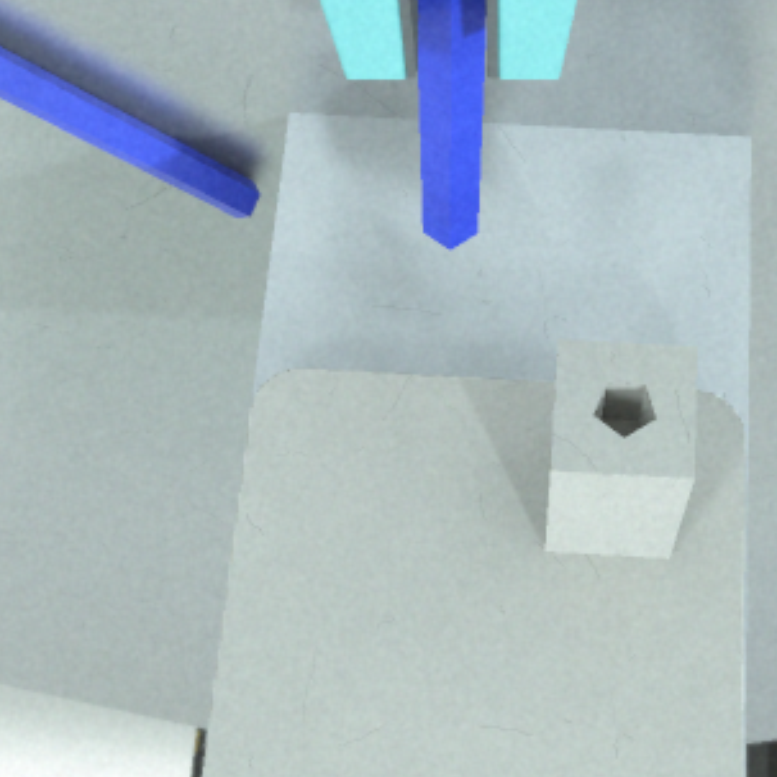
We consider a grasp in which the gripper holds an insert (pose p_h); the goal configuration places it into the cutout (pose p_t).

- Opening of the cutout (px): (625, 407)
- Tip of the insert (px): (450, 226)
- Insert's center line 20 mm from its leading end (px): (450, 143)
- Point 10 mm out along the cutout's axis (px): (630, 375)
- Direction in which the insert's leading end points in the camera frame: [-0.04, 0.33, 0.94]
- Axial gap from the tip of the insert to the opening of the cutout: 1 mm
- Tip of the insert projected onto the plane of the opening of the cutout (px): (450, 231)
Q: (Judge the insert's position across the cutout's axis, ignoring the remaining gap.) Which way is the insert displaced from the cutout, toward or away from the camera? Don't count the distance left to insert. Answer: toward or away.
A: away
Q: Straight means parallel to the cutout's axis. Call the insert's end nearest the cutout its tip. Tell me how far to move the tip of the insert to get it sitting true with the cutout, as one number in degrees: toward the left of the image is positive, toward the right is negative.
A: -2°
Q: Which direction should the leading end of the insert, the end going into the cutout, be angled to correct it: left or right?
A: right
